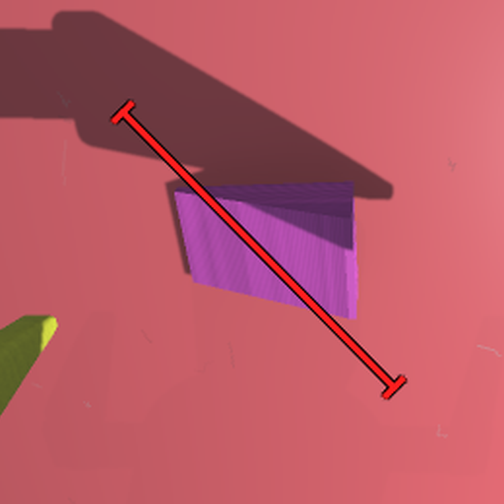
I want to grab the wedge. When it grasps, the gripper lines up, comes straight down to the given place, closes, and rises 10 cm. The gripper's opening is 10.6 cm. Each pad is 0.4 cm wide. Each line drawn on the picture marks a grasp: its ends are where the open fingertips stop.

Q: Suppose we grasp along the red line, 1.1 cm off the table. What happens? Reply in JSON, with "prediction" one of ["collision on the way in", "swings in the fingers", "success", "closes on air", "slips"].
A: {"prediction": "slips"}
